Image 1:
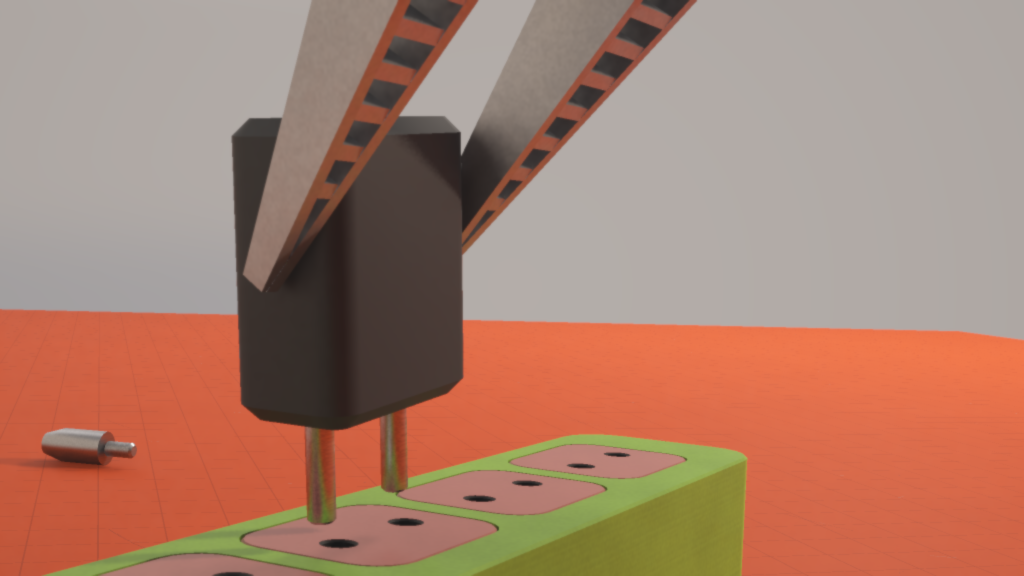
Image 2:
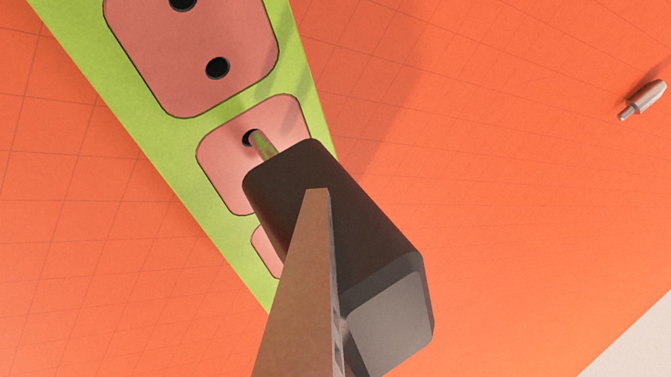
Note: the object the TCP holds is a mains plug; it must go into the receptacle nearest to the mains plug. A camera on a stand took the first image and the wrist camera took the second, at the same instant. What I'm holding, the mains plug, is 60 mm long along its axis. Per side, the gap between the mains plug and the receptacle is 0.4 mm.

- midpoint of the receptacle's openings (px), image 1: (373, 532)
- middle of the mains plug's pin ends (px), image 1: (359, 505)
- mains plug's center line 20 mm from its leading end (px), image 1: (356, 378)
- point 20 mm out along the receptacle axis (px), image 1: (378, 406)
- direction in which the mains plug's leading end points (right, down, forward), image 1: [0.01, 0.99, 0.14]
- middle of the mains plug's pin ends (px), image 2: (267, 161)
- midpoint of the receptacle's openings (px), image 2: (262, 159)
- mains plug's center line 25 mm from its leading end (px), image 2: (311, 220)
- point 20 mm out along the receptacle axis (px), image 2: (297, 207)
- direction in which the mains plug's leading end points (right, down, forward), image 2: [-0.49, -0.58, 0.65]
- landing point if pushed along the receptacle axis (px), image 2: (259, 150)
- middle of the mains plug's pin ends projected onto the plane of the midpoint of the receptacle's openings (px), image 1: (358, 536)

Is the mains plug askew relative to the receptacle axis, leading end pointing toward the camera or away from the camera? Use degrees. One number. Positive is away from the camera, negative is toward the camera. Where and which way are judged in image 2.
6

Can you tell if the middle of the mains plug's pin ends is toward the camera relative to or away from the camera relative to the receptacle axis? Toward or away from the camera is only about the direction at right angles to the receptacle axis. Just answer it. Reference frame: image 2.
toward

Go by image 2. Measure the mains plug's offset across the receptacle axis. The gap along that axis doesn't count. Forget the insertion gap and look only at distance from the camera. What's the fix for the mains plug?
Move it away from the camera.

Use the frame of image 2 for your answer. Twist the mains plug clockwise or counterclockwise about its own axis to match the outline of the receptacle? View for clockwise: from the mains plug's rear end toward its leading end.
counterclockwise
